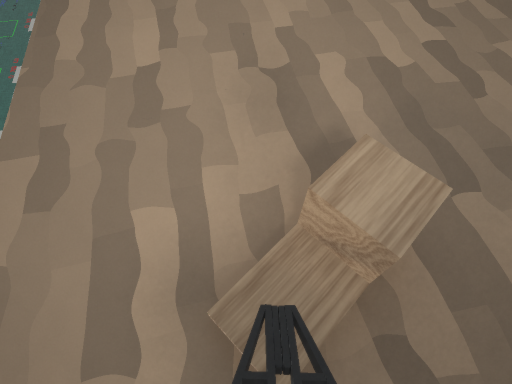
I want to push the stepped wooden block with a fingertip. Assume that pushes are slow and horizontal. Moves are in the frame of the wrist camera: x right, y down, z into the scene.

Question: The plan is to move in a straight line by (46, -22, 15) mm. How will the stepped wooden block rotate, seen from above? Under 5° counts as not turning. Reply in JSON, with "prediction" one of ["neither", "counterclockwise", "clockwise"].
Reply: {"prediction": "counterclockwise"}
